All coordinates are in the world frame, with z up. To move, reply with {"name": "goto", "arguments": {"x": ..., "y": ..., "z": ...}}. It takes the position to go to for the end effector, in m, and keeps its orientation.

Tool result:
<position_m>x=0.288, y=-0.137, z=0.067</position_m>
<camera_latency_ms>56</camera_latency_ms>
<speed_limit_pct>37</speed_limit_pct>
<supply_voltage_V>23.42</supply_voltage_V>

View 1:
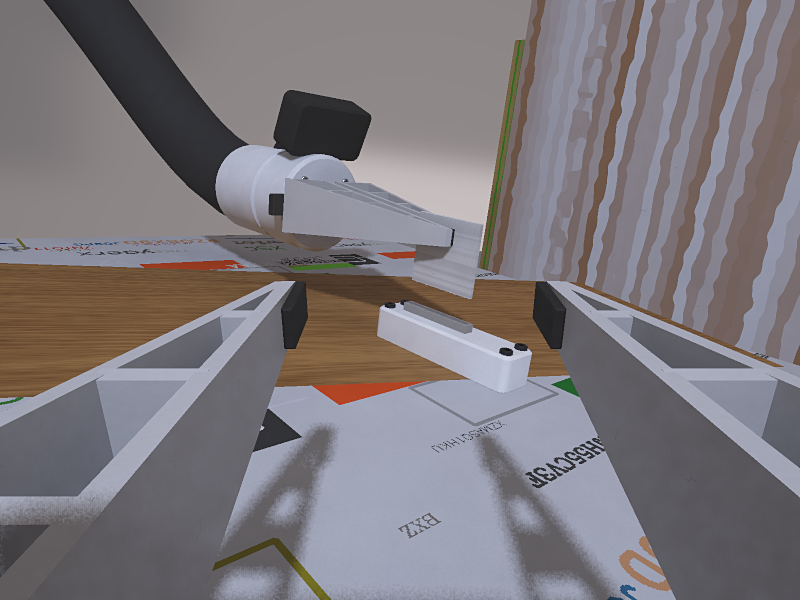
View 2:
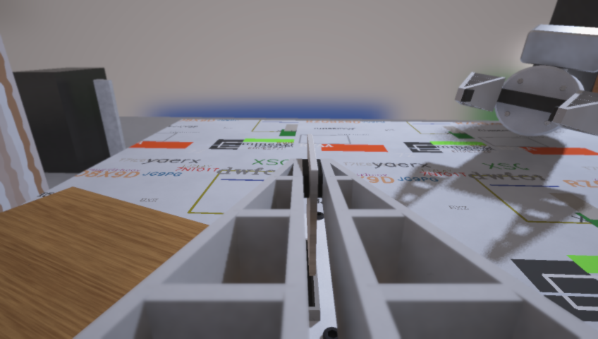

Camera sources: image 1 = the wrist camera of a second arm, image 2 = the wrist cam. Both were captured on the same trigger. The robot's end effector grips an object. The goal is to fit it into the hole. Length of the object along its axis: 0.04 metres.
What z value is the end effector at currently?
0.067 m
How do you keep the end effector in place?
{"name": "goto", "arguments": {"x": 0.288, "y": -0.137, "z": 0.067}}
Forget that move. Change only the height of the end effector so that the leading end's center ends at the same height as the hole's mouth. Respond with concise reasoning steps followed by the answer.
Now at x=0.288, y=-0.137, z=0.067
Move by x=0.000, y=0.000, z=-0.014
x: 0.288 + 0.000 = 0.288
y: -0.137 + 0.000 = -0.137
z: 0.067 - 0.014 = 0.053
Answer: {"name": "goto", "arguments": {"x": 0.288, "y": -0.137, "z": 0.053}}
